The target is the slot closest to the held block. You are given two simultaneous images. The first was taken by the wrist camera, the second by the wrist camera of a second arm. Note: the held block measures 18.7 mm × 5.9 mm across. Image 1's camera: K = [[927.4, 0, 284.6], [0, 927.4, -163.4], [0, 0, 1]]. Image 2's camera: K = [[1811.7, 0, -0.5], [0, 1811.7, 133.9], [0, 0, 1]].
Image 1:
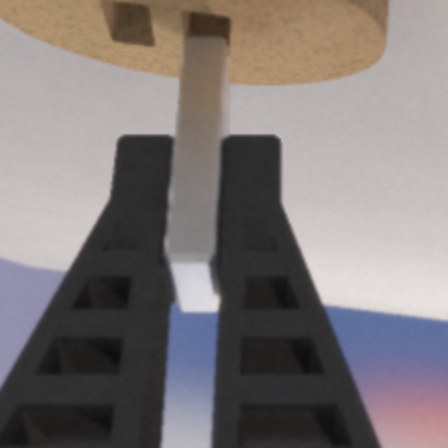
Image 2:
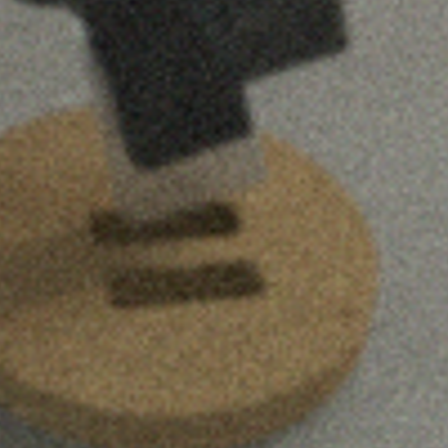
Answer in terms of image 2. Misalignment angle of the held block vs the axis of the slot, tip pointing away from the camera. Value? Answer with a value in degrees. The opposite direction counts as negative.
-1
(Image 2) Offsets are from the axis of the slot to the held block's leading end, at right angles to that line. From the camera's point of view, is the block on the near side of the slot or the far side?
The far side.
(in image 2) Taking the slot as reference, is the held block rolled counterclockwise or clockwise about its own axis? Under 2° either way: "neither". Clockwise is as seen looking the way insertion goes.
counterclockwise
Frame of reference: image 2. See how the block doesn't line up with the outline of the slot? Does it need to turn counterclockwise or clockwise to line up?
clockwise
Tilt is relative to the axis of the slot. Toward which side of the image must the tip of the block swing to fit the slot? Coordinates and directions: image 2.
Left
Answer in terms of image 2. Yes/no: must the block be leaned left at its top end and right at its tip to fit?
no
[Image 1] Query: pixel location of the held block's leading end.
(208, 67)
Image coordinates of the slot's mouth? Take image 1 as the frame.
(206, 35)
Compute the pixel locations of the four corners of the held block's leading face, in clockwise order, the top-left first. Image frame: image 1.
(188, 35), (221, 35), (226, 96), (197, 96)
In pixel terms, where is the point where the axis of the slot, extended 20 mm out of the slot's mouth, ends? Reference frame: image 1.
(181, 183)
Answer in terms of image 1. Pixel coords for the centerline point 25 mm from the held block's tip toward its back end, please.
(197, 247)
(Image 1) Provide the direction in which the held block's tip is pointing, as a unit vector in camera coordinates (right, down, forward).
[0.00, -0.73, 0.69]
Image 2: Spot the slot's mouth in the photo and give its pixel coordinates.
(164, 223)
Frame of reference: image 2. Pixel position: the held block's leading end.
(193, 196)
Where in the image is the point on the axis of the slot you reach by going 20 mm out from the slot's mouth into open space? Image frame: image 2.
(177, 100)
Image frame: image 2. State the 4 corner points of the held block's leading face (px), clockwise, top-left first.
(124, 208), (252, 165), (263, 184), (134, 228)
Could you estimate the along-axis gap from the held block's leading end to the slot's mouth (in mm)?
3.5 mm
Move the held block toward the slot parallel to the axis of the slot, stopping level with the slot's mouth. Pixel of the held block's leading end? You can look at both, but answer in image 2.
(191, 216)
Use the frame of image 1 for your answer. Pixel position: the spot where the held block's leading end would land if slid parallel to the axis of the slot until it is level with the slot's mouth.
(212, 43)
